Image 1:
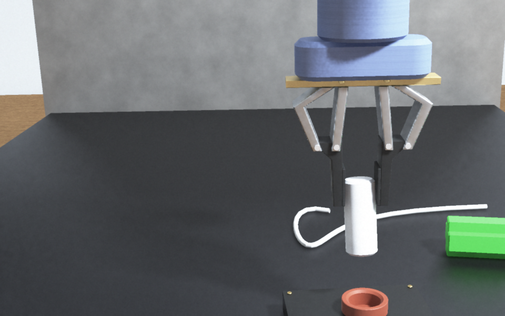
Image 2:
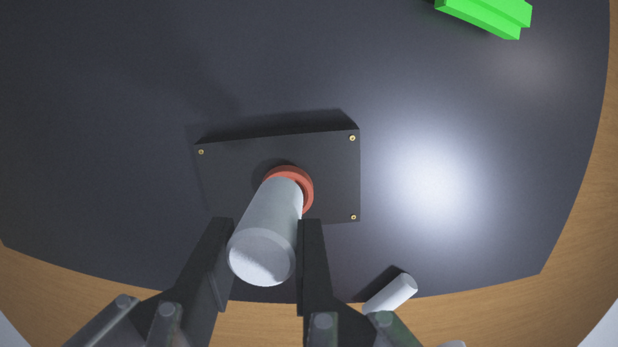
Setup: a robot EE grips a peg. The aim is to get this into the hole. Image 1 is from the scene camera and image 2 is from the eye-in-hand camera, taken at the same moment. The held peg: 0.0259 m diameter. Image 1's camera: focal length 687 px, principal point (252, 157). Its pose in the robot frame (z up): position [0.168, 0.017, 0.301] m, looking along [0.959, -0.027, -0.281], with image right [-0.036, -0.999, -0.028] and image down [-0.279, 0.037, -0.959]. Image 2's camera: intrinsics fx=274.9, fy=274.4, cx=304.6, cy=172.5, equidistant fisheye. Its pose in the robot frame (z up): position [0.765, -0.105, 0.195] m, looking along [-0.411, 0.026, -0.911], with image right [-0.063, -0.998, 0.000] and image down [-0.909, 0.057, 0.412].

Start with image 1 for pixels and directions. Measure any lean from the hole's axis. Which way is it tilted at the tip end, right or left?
right
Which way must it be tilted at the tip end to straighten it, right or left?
left
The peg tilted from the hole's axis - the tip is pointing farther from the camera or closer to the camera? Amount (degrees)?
7 degrees closer
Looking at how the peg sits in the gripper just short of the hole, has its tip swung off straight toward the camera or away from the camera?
Its tip has swung 7° toward the camera.
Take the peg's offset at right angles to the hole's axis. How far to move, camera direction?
17.2 mm toward the camera.
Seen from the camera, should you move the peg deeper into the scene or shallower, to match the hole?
Shallower
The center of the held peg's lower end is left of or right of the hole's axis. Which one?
Left
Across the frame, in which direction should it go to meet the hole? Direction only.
right
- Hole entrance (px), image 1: (364, 298)
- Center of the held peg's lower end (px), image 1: (361, 252)
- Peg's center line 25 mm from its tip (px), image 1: (360, 223)
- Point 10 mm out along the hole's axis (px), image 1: (364, 287)
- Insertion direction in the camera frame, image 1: [0.03, 0.96, 0.28]
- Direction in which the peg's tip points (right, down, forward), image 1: [0.06, 0.99, 0.15]
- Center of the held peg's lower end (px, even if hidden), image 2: (280, 197)
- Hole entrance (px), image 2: (286, 196)
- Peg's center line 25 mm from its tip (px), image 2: (273, 216)
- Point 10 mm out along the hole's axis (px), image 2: (285, 203)
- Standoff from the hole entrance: 32.7 mm
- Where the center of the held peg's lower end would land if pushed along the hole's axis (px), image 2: (284, 173)
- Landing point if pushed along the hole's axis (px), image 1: (360, 288)
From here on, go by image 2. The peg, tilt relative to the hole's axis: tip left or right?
Right
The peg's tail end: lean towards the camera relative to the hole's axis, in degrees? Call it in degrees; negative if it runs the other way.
7
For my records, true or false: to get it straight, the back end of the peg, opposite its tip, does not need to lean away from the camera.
False
